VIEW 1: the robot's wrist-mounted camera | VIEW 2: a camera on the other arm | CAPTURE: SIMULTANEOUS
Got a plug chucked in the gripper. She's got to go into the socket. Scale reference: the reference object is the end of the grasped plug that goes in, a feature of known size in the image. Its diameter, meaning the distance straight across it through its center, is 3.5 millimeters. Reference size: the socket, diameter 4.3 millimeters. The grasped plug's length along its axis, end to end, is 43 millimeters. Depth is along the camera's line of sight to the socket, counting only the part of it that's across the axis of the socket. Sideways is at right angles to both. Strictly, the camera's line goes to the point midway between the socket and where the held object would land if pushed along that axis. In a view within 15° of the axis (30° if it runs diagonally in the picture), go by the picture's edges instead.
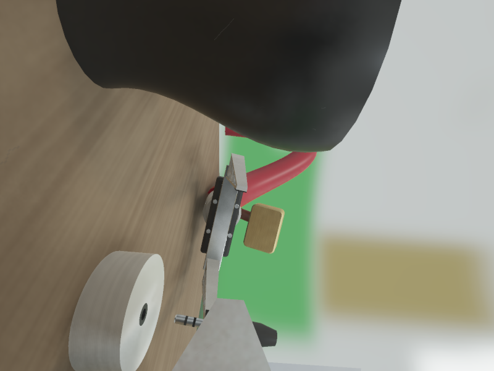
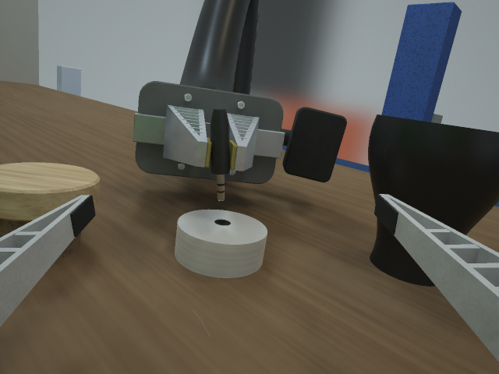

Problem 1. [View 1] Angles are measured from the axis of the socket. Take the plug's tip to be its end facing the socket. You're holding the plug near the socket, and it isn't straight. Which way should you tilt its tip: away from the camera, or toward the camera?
away

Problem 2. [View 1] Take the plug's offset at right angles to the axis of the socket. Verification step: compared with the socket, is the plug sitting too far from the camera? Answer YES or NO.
YES

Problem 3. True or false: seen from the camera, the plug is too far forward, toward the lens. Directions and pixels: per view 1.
False
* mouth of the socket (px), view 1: [143, 314]
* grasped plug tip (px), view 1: [174, 318]
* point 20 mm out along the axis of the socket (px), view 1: [193, 317]
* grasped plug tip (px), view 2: [220, 200]
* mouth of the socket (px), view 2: [222, 222]
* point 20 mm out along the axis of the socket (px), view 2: [227, 184]
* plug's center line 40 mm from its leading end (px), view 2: [219, 116]
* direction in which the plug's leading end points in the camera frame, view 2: [0.00, 0.96, 0.27]
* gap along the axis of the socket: 12.1 mm
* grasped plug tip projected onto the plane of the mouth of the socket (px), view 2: [217, 223]
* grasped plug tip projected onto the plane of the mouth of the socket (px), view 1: [145, 316]

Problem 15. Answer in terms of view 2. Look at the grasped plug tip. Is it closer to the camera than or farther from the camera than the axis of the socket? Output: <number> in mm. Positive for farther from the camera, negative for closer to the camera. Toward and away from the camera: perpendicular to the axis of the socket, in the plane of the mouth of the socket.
-2.2

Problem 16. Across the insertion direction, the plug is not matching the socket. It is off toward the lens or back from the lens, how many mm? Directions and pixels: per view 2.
Toward the lens, 2.2 mm.
